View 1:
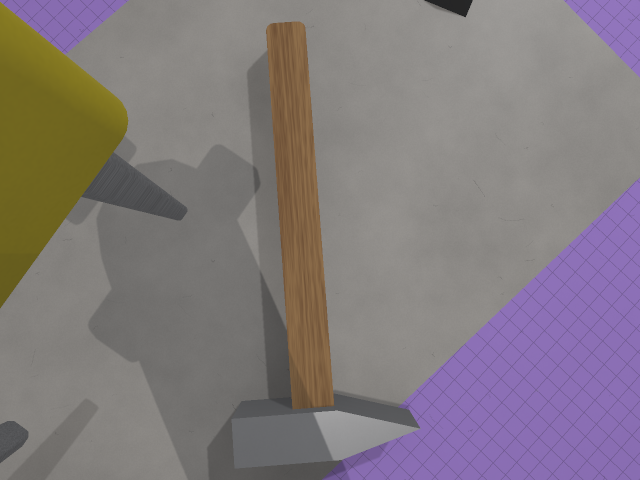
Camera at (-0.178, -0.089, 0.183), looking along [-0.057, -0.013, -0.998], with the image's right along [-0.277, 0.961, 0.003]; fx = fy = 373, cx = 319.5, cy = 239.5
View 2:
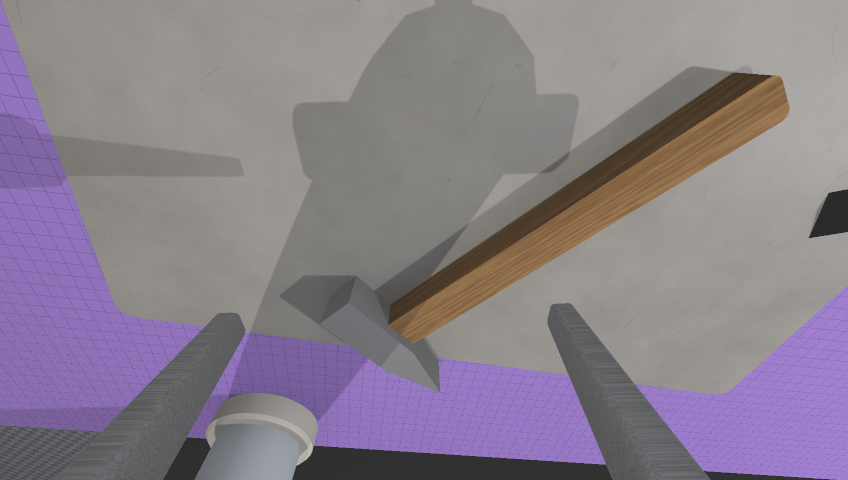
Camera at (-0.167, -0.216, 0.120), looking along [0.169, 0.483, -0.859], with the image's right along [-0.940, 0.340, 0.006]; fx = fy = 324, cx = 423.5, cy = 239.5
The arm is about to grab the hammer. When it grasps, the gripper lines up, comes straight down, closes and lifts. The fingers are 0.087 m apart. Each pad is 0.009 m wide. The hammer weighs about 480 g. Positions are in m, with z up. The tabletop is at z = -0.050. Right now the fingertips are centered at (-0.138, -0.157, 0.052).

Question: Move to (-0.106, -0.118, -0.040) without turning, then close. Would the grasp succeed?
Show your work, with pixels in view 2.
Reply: Open fingertips: (310, 267) and (454, 263)
Their height above the table: 0.010 m
Way in: a finger hits the hammer at (463, 275).
Answer: No.

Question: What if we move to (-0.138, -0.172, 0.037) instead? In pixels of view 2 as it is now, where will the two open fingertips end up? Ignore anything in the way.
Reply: (236, 253) and (524, 244)

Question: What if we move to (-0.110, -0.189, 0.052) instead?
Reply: (69, 262) and (415, 251)

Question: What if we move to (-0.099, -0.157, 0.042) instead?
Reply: (158, 328) and (419, 321)

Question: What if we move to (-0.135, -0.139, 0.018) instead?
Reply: (304, 293) and (519, 286)

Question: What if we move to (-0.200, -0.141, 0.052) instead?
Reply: (467, 306) and (785, 298)

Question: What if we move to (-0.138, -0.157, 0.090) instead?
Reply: (146, 469) and (618, 459)

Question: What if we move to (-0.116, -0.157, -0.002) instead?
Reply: (259, 244) and (457, 238)
